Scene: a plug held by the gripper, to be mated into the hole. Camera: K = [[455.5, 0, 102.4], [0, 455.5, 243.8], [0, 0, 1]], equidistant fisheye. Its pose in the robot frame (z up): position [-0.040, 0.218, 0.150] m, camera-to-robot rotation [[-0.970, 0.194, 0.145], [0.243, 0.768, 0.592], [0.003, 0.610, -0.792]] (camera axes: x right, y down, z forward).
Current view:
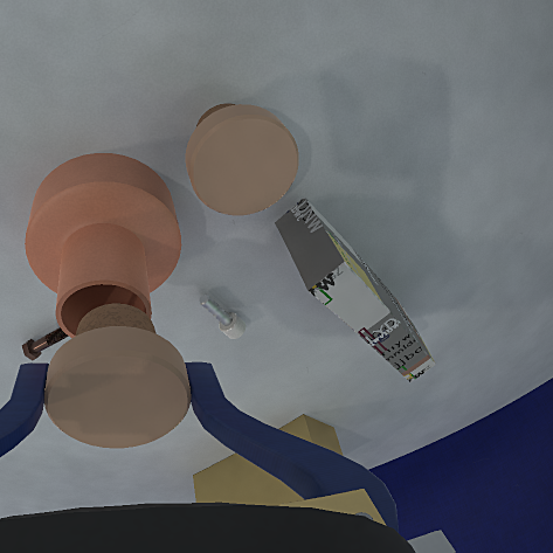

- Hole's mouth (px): (103, 315)
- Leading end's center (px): (115, 335)
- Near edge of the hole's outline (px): (102, 284)
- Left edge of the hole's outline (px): (61, 316)
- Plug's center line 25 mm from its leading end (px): (117, 397)
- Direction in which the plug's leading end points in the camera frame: [0.01, -0.47, 0.88]
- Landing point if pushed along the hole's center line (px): (115, 314)
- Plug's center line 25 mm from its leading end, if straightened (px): (118, 407)
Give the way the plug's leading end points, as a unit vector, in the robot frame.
[0.03, 0.17, -0.99]
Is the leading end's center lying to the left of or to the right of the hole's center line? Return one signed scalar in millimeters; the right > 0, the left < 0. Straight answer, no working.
+4
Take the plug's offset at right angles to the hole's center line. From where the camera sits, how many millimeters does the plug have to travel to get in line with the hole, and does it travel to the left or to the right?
4 mm, to the left
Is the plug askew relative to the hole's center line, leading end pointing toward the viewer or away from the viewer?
Away
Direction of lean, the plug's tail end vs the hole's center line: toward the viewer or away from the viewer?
Toward
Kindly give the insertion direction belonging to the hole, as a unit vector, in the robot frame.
[0.00, 0.00, -1.00]
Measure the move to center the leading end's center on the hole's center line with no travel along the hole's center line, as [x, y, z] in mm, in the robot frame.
[3.5, -0.3, 0.0]
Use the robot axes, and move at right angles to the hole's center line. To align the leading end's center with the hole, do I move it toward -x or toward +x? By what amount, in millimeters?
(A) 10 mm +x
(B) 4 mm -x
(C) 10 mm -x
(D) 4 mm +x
D
